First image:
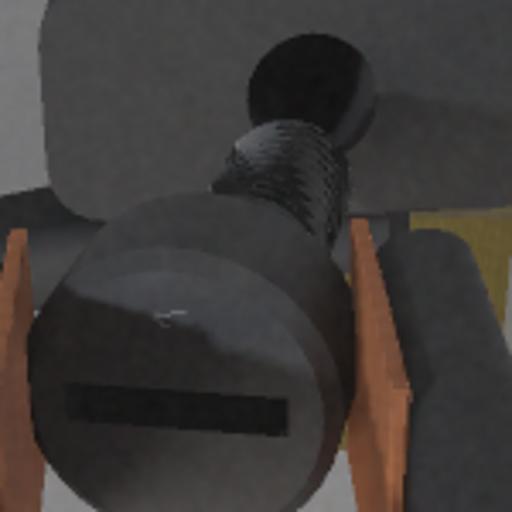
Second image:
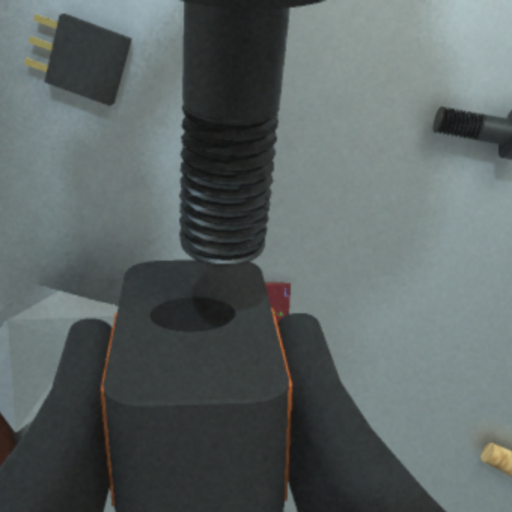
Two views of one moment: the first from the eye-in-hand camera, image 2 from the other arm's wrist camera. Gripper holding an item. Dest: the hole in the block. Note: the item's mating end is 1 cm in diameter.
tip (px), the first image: [290, 179]
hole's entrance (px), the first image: [312, 98]
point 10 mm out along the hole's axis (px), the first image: [322, 133]
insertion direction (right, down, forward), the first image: [-0.03, -0.41, 0.91]
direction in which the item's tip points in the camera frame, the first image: [0.20, -0.45, 0.87]
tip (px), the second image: [222, 244]
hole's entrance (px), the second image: [192, 313]
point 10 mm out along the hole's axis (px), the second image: [190, 234]
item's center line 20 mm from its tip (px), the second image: [233, 65]
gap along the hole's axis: 9.5 mm
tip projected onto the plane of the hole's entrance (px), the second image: [223, 321]
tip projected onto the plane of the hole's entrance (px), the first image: [282, 143]

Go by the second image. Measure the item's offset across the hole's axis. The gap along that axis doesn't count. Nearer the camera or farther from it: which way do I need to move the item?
Farther from it.

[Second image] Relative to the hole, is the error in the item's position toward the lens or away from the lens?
Toward the lens

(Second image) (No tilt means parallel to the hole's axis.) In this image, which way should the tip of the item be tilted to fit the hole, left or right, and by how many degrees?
Right, 3 degrees

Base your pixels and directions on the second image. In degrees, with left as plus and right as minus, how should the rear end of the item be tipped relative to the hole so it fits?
+3°

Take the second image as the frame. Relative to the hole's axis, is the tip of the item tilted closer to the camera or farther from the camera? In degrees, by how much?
farther, 14 deg

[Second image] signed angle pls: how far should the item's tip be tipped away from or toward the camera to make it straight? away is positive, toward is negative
-14°
